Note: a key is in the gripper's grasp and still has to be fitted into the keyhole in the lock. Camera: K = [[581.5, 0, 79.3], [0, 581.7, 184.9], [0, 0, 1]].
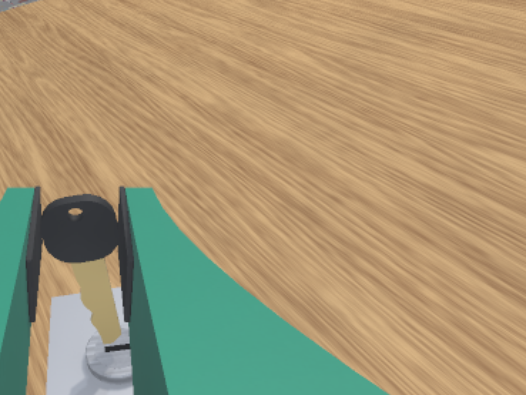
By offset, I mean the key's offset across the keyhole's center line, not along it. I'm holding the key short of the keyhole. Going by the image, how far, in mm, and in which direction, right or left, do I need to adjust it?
2.8 mm, right
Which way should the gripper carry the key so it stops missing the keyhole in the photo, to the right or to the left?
It should carry it to the right.
